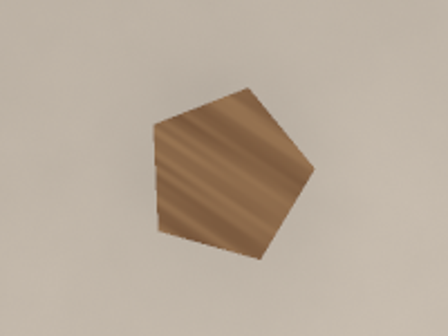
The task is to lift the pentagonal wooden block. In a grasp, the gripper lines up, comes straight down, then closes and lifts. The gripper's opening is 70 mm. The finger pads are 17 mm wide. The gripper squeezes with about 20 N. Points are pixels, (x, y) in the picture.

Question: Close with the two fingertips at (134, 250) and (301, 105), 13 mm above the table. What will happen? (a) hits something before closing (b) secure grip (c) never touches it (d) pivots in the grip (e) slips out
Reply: b
